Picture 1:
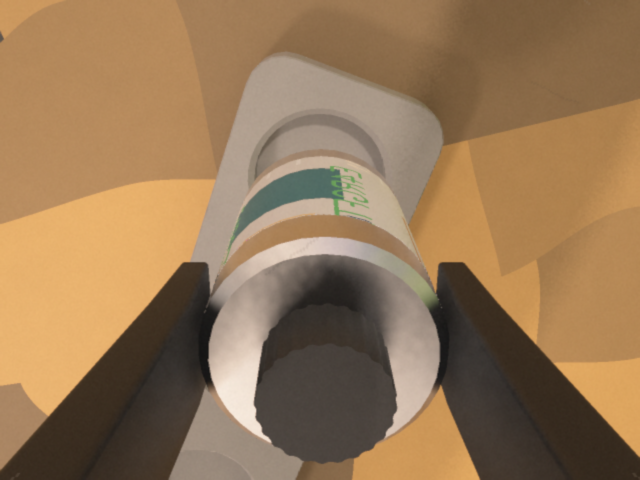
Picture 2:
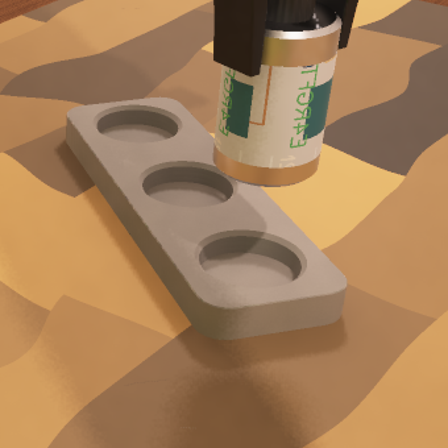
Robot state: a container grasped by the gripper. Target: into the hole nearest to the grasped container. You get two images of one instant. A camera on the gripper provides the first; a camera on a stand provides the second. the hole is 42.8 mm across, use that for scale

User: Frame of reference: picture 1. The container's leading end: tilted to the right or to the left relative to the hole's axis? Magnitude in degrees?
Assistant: 0°
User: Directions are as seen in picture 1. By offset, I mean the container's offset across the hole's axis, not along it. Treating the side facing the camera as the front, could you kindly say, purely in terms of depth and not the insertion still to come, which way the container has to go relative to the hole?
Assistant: Toward the back
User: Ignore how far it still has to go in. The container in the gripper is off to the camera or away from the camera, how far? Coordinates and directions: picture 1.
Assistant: To the camera, 0.6 mm.
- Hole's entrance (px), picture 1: (320, 181)
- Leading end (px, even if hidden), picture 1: (320, 226)
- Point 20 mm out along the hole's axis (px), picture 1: (320, 200)
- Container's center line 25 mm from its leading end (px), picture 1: (321, 265)
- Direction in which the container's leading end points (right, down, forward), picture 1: [-0.01, -0.36, 0.93]
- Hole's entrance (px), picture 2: (250, 257)
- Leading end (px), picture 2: (264, 165)
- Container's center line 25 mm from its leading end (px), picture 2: (272, 107)
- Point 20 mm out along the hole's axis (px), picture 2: (256, 216)
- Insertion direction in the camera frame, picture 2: [0.02, 0.83, 0.55]
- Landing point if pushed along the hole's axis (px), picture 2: (251, 258)
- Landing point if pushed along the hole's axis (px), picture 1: (320, 179)
